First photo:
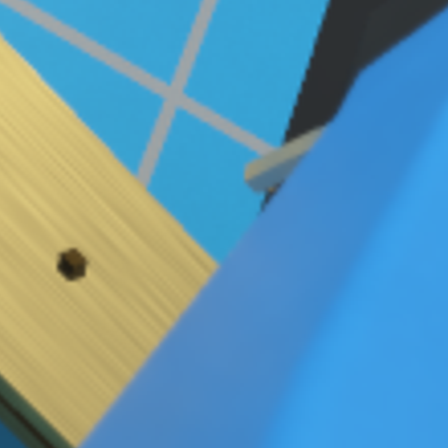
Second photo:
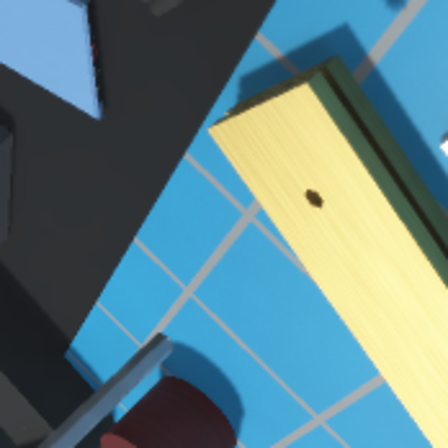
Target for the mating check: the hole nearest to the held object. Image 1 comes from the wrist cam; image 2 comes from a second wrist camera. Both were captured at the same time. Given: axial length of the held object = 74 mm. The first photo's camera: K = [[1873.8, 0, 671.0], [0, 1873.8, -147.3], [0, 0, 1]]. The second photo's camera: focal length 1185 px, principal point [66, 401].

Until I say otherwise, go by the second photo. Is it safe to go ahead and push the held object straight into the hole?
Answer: Yes. It's lined up and straight, so push it straight in.
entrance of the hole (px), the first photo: [72, 264]
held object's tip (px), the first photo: [256, 177]
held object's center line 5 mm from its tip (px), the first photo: [287, 162]
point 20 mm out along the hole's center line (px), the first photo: [175, 216]
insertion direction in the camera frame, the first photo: [-0.71, 0.38, 0.60]
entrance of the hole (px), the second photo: [314, 198]
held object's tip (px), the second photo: [166, 340]
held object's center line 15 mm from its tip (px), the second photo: [95, 409]
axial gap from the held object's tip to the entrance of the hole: 34.2 mm
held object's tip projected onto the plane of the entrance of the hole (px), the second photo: [314, 198]
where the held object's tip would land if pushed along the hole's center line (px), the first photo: [72, 264]
